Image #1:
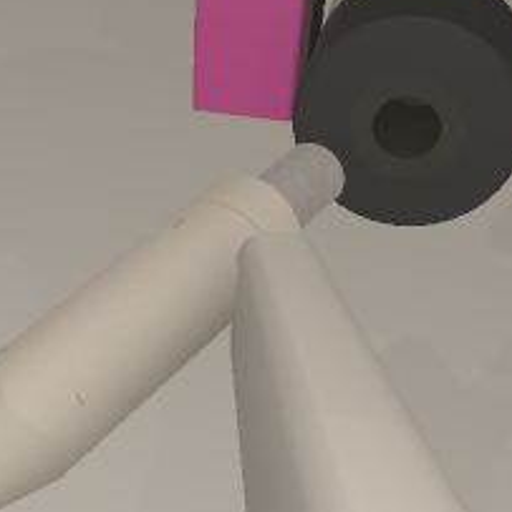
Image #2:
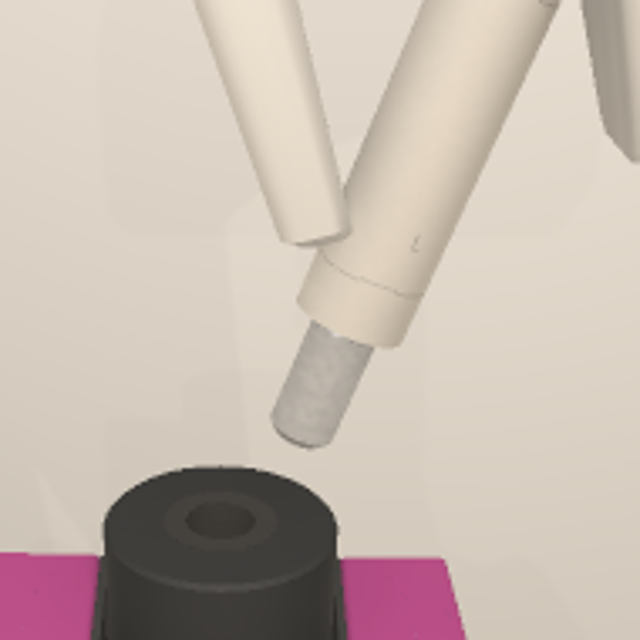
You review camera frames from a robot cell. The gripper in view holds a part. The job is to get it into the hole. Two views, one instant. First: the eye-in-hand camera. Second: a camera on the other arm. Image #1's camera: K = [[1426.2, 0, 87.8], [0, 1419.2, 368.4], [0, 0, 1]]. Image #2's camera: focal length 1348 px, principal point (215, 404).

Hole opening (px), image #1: (406, 127)
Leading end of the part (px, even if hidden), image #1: (319, 169)
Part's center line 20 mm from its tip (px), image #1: (187, 280)
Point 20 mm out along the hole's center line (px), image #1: (378, 243)
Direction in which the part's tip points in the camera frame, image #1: [0.59, -0.50, 0.63]
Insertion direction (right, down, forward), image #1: [0.28, -0.57, 0.78]
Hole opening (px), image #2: (220, 520)
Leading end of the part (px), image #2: (297, 436)
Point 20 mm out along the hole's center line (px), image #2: (223, 300)
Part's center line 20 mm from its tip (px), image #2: (395, 216)
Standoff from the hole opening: 0.76 cm
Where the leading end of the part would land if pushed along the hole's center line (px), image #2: (294, 515)
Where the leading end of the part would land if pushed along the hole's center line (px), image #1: (332, 129)
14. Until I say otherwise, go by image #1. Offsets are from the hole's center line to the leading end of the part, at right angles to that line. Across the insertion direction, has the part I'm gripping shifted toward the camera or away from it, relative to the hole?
It has shifted away from the camera.
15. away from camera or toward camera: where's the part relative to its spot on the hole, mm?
away from camera, 1.9 mm
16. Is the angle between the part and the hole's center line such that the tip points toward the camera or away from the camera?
Toward
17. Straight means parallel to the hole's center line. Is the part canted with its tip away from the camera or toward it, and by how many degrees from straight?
Tip toward the camera, 5°
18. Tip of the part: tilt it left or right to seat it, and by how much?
Left by 20°
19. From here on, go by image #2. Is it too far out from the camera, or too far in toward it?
Too far out from the camera, 1.2 mm.
